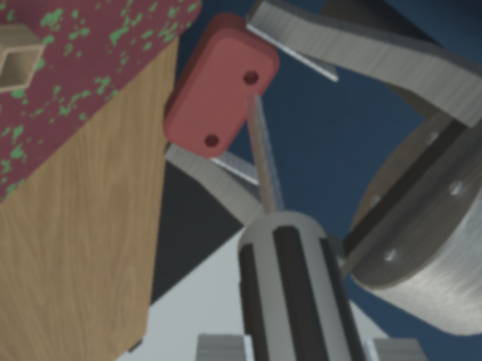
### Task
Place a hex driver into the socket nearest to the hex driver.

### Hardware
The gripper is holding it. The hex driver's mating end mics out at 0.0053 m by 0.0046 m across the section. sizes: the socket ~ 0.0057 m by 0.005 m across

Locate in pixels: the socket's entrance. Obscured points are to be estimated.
[250, 77]
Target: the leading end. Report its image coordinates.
[252, 99]
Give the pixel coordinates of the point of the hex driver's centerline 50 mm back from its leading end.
[268, 181]
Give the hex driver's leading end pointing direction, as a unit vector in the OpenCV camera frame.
[0.03, -0.64, 0.77]
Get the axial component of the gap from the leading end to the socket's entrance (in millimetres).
13.0 mm
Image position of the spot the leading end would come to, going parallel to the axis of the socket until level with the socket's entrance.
[249, 82]
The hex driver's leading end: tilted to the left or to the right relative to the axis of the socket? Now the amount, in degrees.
Left, 1°
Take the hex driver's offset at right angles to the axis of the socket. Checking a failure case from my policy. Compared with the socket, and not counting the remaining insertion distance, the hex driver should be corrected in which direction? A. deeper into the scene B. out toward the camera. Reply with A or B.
B
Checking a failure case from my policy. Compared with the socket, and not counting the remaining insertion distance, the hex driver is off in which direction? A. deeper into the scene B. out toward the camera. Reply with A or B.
A
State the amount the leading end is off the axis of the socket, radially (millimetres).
1.7 mm
